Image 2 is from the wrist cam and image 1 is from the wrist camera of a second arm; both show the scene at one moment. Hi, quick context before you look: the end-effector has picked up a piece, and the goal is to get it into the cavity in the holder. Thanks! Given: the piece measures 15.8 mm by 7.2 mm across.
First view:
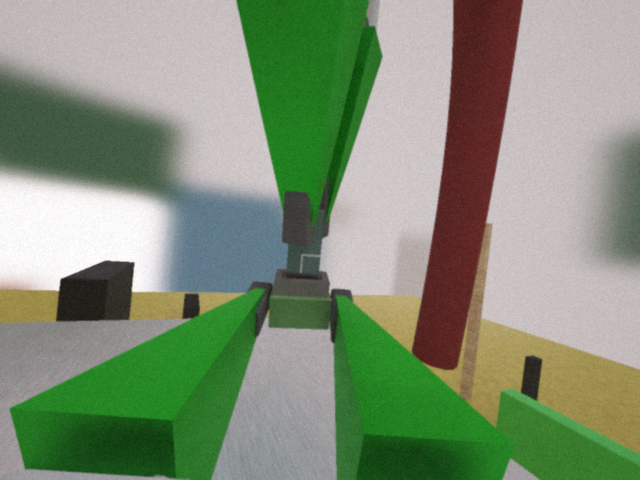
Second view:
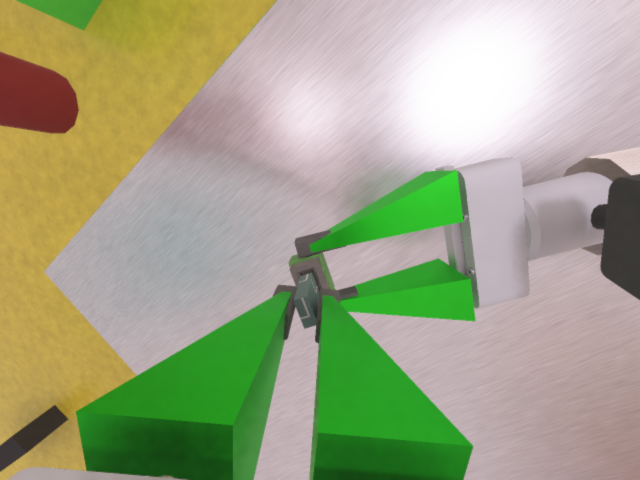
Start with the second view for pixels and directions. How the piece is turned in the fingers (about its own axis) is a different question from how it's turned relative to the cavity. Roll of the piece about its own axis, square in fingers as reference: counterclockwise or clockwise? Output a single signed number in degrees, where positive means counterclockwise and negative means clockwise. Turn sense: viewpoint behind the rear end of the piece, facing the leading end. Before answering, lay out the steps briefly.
Across its leading end, its midline runs from [304, 288] to [316, 284]
Square in the fingers, that would run from [304, 285] to [316, 287]
So it's rolled about 24° counterclockwise
=> 24
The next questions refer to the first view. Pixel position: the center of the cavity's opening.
[302, 275]
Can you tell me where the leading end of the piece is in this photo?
[302, 271]
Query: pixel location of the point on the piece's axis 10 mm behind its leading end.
[304, 251]
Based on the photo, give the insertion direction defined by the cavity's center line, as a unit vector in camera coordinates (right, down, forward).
[-0.09, 0.98, 0.20]
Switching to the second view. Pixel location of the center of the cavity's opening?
[311, 285]
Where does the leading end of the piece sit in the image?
[310, 286]
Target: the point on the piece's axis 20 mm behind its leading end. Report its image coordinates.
[307, 302]
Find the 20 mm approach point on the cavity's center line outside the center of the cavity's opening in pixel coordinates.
[308, 300]
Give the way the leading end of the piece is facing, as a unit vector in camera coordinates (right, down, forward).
[0.03, -0.25, 0.97]
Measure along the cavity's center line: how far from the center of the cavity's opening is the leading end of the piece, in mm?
2.2 mm
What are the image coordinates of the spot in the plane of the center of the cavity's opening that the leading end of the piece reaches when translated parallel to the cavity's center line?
[311, 285]
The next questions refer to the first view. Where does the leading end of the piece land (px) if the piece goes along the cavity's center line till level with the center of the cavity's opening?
[302, 275]
